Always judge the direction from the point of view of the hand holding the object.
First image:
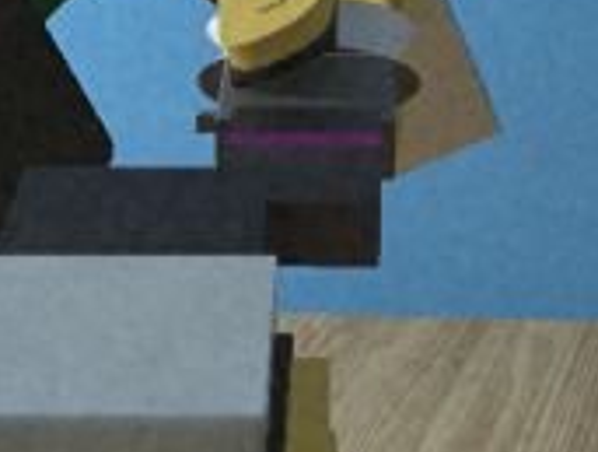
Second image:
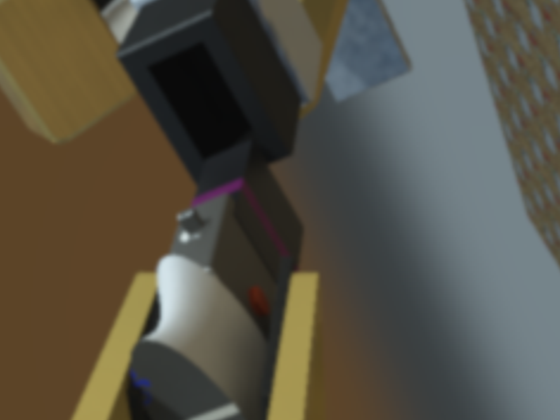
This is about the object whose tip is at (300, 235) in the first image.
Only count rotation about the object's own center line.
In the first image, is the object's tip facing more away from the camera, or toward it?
toward
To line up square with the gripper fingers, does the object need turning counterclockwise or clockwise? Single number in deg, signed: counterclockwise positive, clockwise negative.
-25
